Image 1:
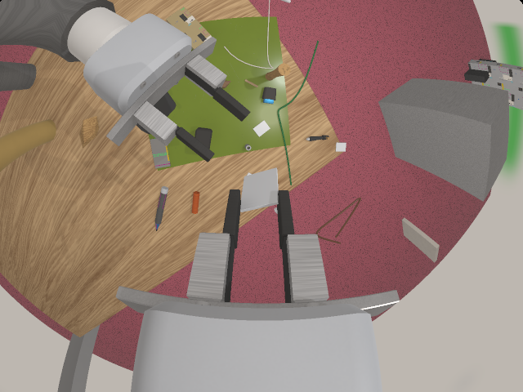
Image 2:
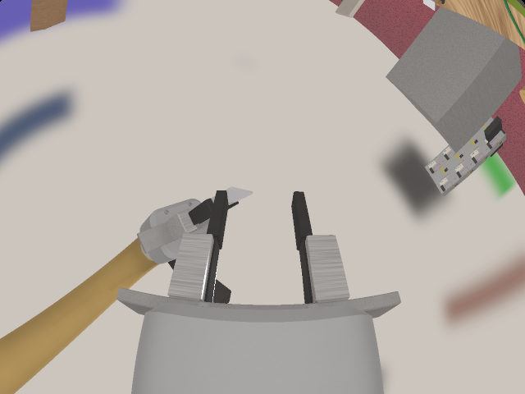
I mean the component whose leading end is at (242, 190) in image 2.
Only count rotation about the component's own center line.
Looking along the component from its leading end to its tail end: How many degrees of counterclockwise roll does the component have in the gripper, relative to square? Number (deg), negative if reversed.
-22
